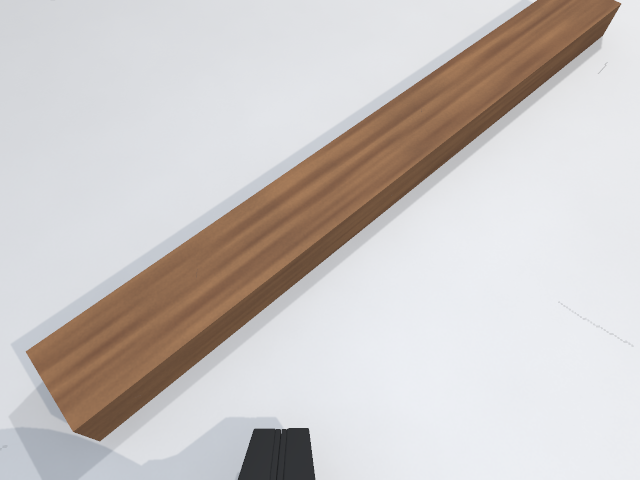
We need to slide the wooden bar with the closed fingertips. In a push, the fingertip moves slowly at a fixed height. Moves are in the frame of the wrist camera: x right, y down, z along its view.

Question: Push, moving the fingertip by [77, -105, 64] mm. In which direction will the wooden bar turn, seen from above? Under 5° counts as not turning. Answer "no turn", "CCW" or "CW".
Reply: no turn

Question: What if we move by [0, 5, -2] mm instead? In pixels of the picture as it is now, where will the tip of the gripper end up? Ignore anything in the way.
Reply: [281, 469]

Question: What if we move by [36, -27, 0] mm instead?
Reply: [416, 346]

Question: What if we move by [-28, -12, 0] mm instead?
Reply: [176, 402]

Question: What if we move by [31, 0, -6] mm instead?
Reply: [402, 457]
